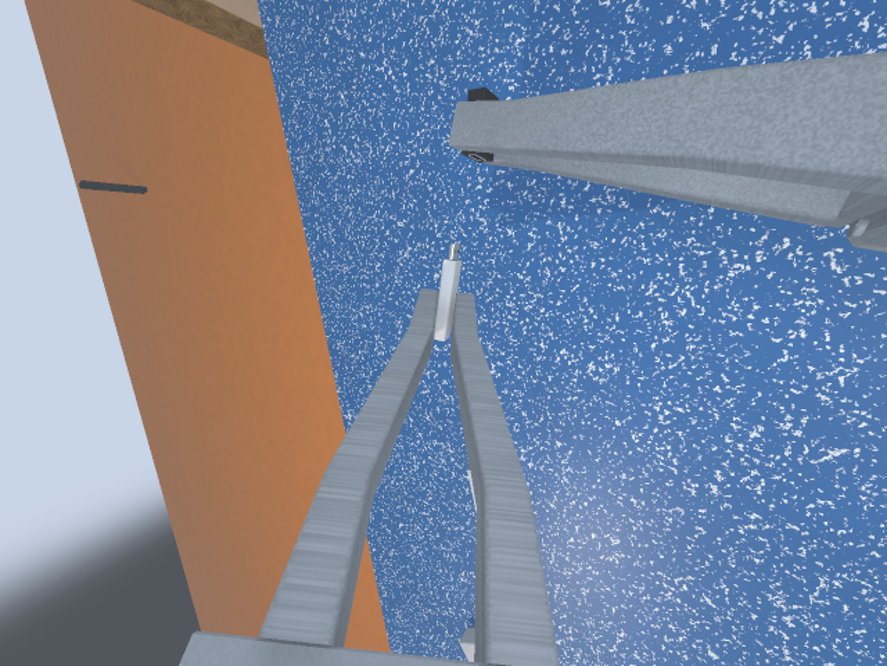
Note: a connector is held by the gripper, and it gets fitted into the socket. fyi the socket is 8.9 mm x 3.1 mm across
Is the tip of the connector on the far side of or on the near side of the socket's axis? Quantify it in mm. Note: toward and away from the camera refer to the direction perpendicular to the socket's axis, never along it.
Hard to tell from this view: probably between 7.0 mm to the near side and 3.0 mm to the far side. A closer look or another angle would help.

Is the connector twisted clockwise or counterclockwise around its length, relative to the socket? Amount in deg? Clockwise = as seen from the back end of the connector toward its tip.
Unclear from this view: somewhere between 47° clockwise and 12° clockwise. A closer look or another angle would help.

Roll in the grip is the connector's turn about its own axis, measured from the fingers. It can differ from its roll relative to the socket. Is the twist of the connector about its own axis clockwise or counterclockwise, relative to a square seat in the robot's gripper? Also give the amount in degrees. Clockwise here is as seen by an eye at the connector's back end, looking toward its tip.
Hard to tell from this view: somewhere between 10° clockwise and 25° counterclockwise. I'd look again from closer, or from another side.

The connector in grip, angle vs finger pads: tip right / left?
Right

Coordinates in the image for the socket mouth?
[477, 157]

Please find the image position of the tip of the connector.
[455, 243]

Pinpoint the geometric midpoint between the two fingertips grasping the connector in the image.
[446, 304]

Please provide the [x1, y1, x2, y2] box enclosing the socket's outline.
[470, 154, 484, 160]

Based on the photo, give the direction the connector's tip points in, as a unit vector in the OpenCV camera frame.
[0.13, -0.96, -0.26]

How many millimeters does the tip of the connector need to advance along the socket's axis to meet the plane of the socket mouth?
36.5 mm

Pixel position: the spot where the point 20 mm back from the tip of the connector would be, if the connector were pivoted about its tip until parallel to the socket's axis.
[449, 288]

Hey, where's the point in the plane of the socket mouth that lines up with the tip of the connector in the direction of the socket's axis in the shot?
[466, 154]
